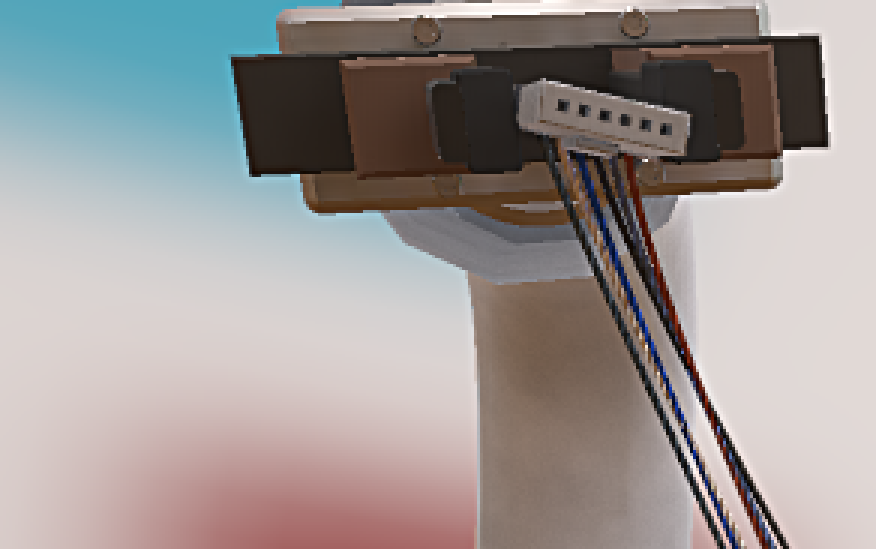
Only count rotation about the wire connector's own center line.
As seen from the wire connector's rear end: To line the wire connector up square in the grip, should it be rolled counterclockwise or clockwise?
clockwise
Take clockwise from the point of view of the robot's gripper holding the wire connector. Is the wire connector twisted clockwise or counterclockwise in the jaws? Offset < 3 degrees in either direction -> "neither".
counterclockwise
